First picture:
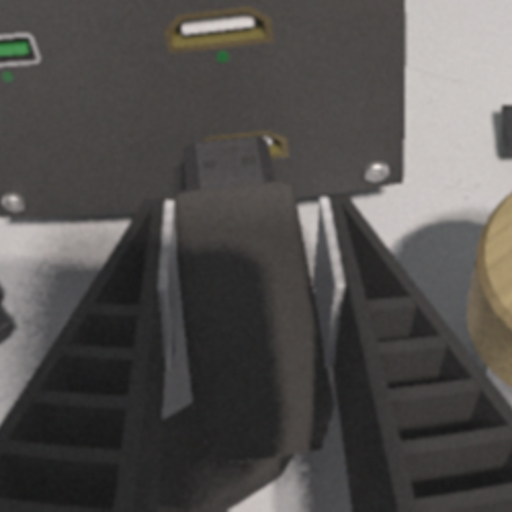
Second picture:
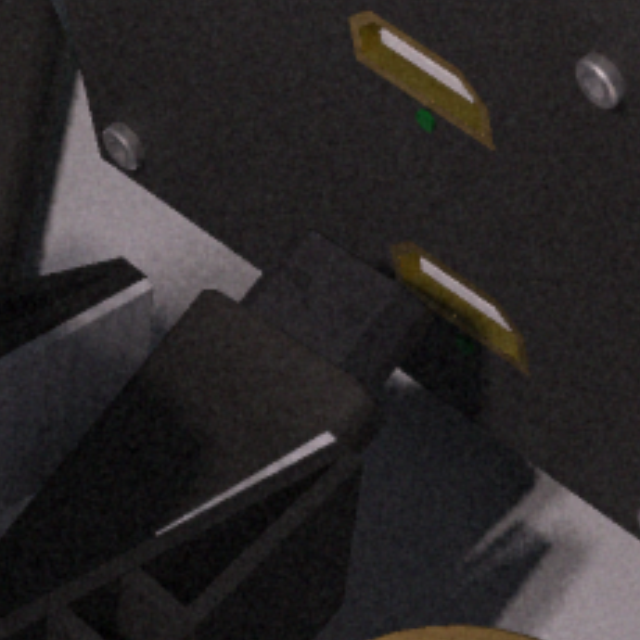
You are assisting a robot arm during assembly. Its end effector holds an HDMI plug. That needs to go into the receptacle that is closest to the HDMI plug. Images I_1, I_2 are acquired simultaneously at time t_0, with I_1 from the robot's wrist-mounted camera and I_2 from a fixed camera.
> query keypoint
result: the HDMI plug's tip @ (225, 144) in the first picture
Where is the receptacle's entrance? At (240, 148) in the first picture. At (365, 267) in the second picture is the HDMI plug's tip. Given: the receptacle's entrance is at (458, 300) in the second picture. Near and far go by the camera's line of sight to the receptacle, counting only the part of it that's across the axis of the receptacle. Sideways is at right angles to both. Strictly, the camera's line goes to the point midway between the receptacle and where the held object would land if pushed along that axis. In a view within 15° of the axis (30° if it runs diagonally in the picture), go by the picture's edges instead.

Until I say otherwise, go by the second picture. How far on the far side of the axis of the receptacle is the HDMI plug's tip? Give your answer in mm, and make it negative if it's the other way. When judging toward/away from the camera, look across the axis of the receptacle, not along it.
-6.3
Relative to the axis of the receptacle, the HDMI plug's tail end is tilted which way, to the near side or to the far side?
far side
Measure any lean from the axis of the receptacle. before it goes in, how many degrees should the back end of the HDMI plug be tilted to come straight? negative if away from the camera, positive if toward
+12°
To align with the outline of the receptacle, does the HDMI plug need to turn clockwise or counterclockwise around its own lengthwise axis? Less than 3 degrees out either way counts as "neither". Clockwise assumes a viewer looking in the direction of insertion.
counterclockwise
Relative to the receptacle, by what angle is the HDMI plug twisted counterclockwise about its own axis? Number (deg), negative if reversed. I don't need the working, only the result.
-8
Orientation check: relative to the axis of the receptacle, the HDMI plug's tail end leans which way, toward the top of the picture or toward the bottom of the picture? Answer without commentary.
down
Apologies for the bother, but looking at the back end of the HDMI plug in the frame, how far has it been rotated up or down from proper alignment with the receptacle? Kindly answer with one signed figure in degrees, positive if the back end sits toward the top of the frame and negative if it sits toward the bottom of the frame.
-15°
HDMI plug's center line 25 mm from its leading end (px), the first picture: (246, 290)
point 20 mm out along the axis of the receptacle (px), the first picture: (243, 236)
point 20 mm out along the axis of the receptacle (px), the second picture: (281, 432)
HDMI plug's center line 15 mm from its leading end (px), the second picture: (253, 407)
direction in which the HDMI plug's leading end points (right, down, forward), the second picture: [0.57, -0.75, 0.33]
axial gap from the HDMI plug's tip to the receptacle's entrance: 7.7 mm
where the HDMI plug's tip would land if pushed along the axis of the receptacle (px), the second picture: (434, 217)
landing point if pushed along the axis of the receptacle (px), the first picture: (224, 112)
